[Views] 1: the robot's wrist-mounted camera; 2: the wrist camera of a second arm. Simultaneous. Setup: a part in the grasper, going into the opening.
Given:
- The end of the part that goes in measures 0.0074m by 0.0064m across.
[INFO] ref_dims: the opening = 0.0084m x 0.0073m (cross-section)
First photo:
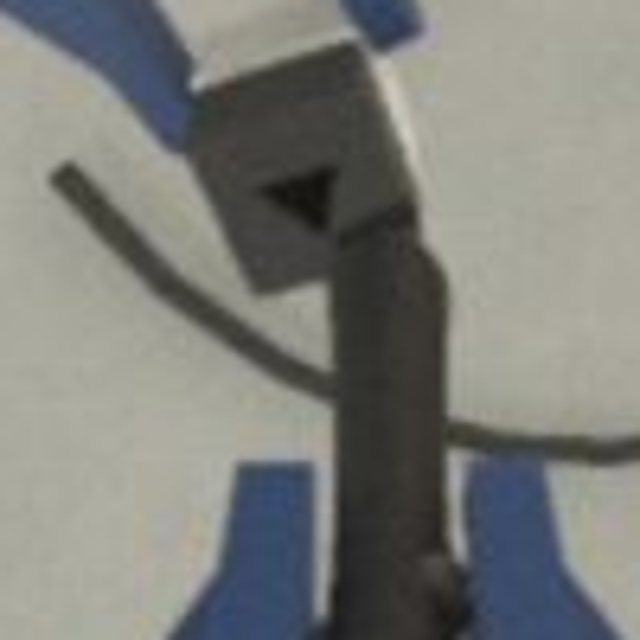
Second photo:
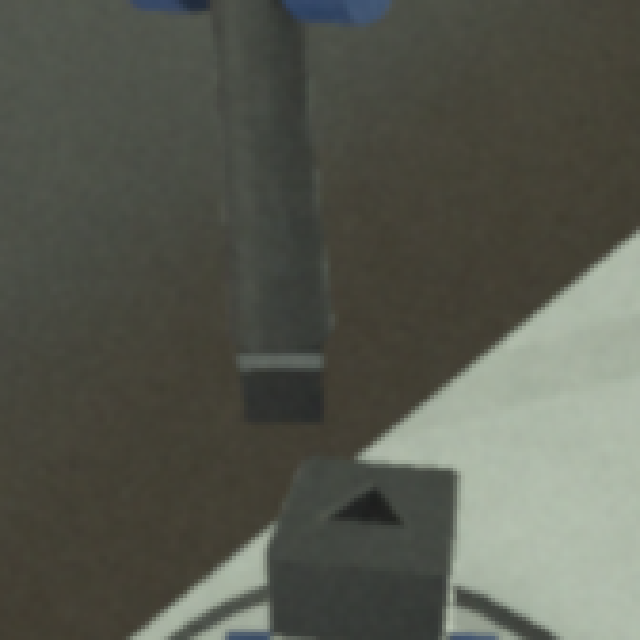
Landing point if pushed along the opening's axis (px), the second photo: (291, 504)
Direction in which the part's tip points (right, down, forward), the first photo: [0.02, -0.48, 0.88]
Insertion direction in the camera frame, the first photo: [0.00, -0.53, 0.85]
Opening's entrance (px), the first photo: (305, 199)
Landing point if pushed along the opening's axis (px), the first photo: (383, 168)

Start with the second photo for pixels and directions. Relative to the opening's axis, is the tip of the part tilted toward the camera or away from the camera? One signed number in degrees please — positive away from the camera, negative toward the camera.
3.6

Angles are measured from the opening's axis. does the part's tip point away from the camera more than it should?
yes

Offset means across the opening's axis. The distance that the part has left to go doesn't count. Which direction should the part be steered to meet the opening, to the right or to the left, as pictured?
It should be steered to the right.

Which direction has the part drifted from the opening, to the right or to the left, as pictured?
It has drifted to the left.

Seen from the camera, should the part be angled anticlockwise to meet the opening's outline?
No
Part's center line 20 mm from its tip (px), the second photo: (272, 205)

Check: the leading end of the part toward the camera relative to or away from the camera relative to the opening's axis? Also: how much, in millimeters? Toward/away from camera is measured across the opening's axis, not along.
1.0 mm away
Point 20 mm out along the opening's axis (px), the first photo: (300, 331)
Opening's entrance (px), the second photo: (368, 507)
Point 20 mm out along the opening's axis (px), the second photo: (368, 320)
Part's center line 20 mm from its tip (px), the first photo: (389, 367)
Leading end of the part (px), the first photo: (386, 231)
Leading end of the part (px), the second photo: (286, 412)
